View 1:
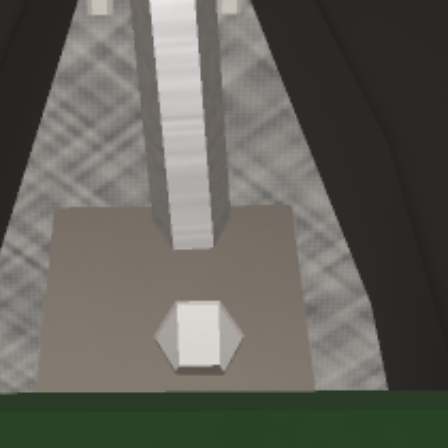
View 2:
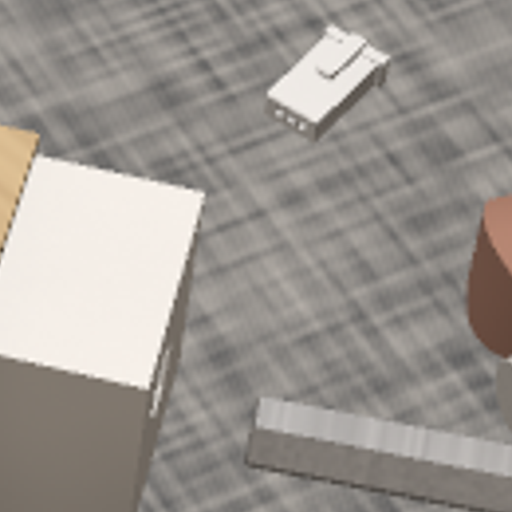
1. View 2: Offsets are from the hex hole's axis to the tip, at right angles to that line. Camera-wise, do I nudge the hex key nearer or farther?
nearer
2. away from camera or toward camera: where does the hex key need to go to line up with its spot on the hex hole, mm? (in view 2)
toward camera, 5.3 mm
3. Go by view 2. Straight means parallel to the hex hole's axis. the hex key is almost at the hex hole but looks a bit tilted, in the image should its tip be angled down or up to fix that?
its tip should be angled up.
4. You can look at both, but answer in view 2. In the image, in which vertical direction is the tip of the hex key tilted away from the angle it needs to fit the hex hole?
Down
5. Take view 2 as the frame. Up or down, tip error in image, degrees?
Down 2°
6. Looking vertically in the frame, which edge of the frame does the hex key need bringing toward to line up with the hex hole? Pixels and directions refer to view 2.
The top edge
